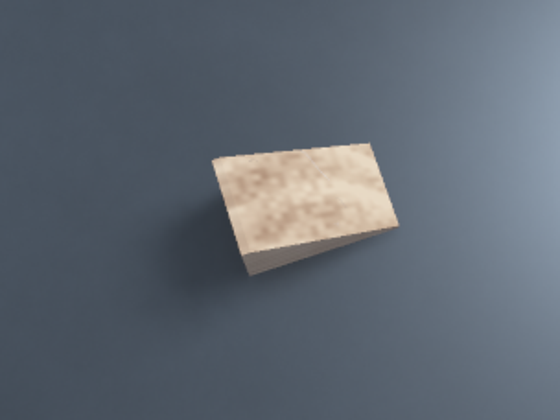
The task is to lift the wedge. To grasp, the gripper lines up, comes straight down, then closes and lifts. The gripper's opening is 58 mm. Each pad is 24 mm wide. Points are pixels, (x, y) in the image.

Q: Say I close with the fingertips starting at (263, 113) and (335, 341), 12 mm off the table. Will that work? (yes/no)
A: yes
